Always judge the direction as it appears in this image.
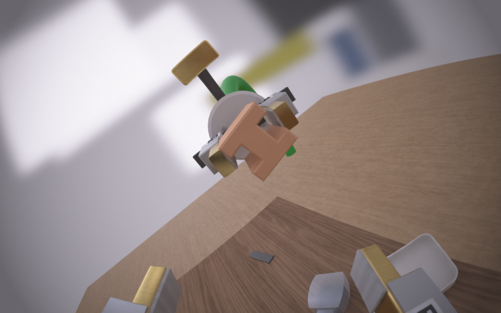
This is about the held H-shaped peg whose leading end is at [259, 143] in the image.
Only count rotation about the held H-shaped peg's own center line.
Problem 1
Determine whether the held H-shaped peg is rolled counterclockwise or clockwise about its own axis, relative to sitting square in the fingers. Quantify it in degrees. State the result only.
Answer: counterclockwise, 16 deg
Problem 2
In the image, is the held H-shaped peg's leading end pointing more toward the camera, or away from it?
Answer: toward
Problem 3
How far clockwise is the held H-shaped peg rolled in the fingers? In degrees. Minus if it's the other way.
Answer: -16
